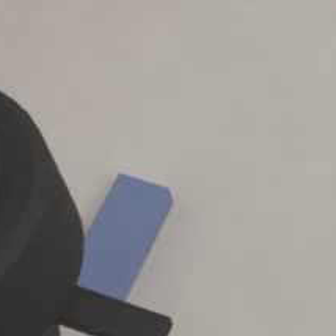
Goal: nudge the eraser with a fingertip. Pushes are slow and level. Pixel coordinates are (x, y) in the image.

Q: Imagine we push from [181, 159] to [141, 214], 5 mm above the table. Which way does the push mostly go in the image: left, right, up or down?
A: down

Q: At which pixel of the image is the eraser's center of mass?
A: [117, 245]

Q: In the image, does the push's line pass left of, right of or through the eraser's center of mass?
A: Through it

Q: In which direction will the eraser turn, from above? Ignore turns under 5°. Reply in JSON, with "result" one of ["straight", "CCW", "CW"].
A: {"result": "straight"}
